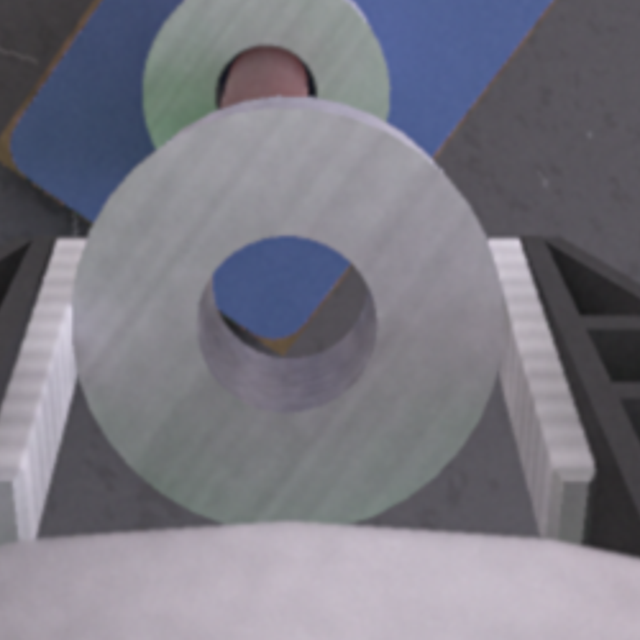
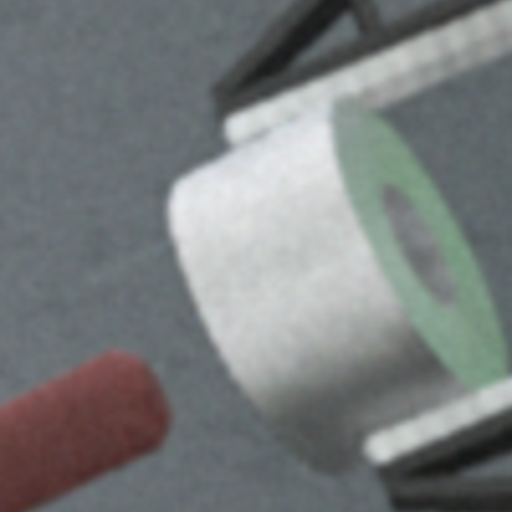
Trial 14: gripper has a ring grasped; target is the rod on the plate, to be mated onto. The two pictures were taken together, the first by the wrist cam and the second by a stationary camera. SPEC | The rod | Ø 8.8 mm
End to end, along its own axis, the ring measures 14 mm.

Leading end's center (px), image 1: x=290, y=282
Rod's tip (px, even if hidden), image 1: x=257, y=187
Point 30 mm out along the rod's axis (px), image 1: x=245, y=304
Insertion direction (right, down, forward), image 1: [0.00, -0.24, 0.97]
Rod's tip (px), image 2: x=156, y=389
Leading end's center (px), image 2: x=259, y=328
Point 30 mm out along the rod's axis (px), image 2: x=509, y=215
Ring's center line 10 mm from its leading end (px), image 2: x=371, y=270
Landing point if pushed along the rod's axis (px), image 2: x=165, y=375
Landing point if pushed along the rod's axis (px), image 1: x=289, y=252

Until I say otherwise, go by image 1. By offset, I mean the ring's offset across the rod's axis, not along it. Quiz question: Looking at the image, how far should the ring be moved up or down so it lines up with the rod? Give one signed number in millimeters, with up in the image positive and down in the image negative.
+5 mm

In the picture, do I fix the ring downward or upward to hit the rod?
Fix it upward in the picture.

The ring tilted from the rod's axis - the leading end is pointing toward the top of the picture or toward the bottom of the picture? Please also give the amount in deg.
6 degrees down

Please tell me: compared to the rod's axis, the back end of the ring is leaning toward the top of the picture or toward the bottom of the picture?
Up

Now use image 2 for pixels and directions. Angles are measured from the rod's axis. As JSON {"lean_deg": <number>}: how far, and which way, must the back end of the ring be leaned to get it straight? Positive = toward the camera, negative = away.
{"lean_deg": -6}

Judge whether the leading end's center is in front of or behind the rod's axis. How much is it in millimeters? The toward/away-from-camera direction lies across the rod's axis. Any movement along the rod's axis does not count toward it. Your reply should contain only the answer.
6 mm behind
